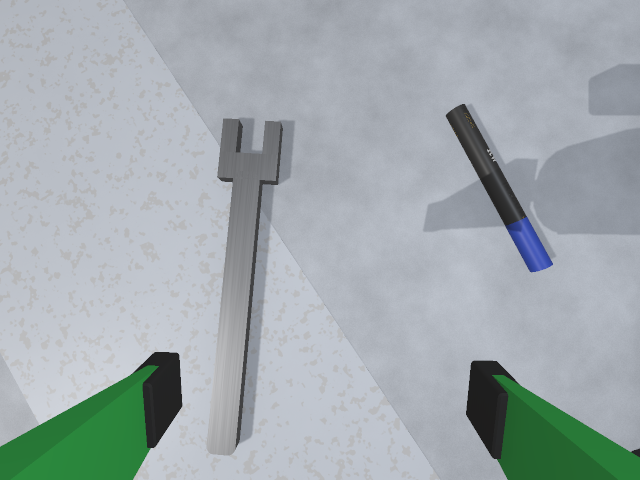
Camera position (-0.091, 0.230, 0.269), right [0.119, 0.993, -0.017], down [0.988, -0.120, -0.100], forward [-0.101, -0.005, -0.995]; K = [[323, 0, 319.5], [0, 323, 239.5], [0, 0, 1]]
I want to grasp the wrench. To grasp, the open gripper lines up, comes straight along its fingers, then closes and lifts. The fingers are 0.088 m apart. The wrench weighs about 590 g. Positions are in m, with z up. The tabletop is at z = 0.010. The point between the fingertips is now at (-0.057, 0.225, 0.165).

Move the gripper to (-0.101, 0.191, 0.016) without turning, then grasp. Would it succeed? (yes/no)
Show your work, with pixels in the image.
Open fingertips: (218, 264) and (330, 267)
Their height above the table: 0.006 m
Way in: clear.
The fingers overlap it by 0.009 m from their tips.
Width at the pads: 0.021 m
Once gripped, the pads press on it head-on.
Weight: about 590 g
Center of mass: (240, 263)
The pads can hold that.
Answer: yes

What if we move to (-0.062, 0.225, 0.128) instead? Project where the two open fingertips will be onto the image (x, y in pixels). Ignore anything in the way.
(219, 339) and (426, 344)

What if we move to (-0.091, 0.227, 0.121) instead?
(222, 271) and (415, 275)

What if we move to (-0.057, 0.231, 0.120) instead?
(238, 346) and (435, 351)
